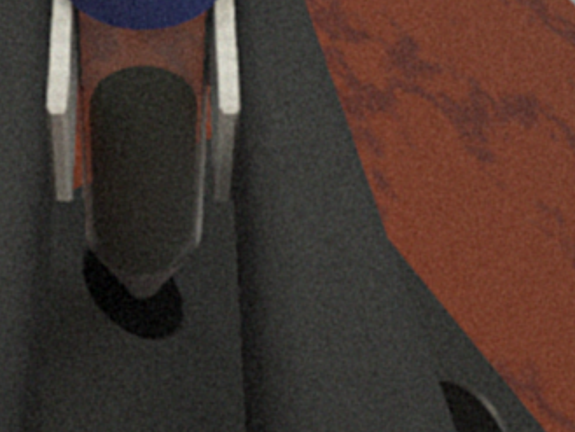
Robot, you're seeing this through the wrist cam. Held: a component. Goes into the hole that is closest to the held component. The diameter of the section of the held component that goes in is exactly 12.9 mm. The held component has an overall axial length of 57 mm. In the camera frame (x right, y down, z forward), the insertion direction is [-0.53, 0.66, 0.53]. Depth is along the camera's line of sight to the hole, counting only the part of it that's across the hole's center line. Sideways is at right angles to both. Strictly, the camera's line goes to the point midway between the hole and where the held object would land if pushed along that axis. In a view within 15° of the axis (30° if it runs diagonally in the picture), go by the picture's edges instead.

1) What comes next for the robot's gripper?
Swing the component's rear end 23° right and 23° away from the camera, pivoting on its tip. Move the component 1 mm left. Then slide it straight in.
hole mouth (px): (136, 285)
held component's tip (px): (143, 286)
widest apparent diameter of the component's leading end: 28 px
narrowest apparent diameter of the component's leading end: 23 px
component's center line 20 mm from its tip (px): (143, 178)
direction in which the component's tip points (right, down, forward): [0.00, 0.72, 0.70]
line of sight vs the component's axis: 34°
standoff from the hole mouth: 1 mm
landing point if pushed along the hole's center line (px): (138, 291)
